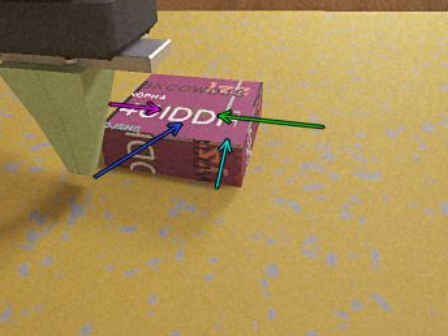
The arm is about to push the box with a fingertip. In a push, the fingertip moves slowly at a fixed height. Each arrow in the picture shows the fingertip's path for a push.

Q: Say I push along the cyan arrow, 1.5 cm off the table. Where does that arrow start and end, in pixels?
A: From [216, 187] to [227, 140]

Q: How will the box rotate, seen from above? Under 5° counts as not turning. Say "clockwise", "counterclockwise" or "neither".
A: counterclockwise
